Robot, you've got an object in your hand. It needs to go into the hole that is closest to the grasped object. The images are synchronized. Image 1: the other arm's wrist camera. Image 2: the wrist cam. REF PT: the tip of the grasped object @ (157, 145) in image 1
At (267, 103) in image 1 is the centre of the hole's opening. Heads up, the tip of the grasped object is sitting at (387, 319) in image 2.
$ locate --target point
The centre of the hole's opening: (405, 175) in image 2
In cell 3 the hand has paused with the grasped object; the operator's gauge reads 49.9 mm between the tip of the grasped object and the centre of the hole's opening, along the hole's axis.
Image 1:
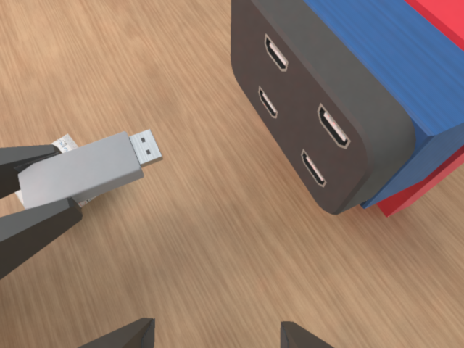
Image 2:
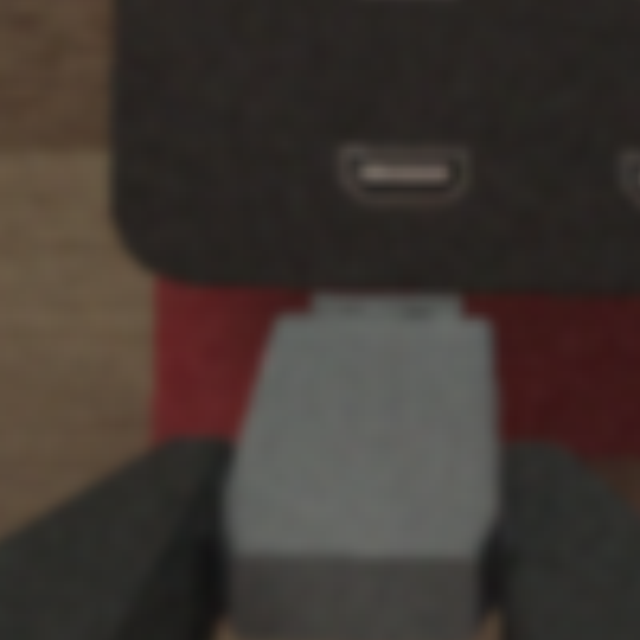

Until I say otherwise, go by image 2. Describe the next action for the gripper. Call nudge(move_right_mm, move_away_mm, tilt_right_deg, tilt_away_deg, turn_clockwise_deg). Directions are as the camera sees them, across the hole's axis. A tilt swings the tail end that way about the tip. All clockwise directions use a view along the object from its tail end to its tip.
nudge(0.0, -0.1, 0, 0, 0)
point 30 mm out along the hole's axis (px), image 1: (203, 127)
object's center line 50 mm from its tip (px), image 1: (26, 194)
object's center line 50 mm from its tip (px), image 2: (353, 598)
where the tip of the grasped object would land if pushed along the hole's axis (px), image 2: (405, 176)
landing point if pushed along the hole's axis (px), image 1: (267, 103)
